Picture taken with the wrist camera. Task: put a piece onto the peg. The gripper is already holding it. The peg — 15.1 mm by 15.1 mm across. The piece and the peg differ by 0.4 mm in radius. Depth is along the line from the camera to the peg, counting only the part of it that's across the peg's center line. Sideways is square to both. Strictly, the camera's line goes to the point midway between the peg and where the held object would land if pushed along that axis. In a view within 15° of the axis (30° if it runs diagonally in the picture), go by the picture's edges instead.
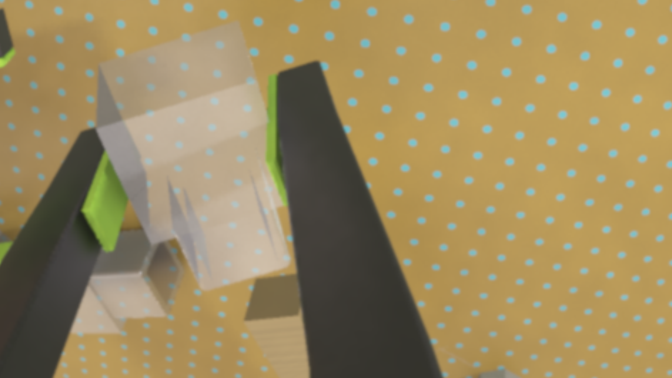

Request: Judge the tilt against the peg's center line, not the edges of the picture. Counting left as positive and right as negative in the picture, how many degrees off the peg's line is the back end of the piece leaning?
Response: -6°
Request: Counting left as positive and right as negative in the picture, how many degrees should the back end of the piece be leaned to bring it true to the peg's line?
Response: 6°
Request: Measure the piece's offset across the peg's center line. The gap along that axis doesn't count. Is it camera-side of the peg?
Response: Yes.
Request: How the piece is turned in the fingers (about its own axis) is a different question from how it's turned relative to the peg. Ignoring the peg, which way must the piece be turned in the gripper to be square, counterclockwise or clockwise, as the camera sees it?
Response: It must be turned clockwise in the gripper.
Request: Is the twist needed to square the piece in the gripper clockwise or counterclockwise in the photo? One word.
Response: clockwise
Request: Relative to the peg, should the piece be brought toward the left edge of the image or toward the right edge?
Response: It should be brought toward the right edge.
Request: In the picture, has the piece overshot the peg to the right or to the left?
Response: It has overshot to the left.
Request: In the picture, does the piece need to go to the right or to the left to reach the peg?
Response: It needs to go to the right.
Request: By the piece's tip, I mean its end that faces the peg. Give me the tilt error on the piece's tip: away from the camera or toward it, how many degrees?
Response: Away from the camera, 7°
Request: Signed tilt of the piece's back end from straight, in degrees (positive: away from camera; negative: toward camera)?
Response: -7°
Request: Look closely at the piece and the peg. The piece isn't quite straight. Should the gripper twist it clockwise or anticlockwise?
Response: clockwise
